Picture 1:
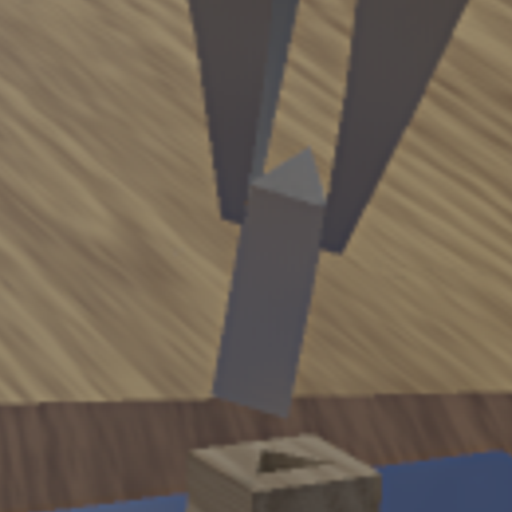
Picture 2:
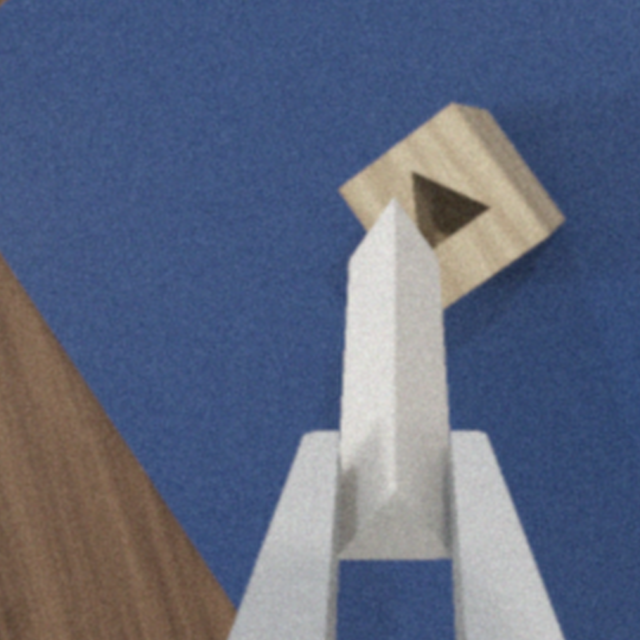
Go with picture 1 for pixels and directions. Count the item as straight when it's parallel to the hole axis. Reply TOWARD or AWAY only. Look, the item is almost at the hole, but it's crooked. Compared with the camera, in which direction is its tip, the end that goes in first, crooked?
AWAY
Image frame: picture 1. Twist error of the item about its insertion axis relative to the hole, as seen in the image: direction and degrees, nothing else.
clockwise 40.1°
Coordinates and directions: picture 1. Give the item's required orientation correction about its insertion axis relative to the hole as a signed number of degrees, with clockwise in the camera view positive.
-40.1°
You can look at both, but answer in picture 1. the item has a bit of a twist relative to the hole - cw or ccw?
cw
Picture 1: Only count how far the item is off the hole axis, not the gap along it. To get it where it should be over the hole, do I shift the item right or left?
right
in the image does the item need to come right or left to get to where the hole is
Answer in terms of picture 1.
right
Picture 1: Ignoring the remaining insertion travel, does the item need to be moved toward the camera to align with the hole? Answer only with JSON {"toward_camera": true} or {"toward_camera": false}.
{"toward_camera": false}
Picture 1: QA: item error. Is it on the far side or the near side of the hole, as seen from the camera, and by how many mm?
Near side, 2 mm
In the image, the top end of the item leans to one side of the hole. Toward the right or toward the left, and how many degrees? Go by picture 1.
Toward the right, 6.2°
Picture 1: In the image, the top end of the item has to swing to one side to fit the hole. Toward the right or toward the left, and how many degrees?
Toward the left, 6.2°
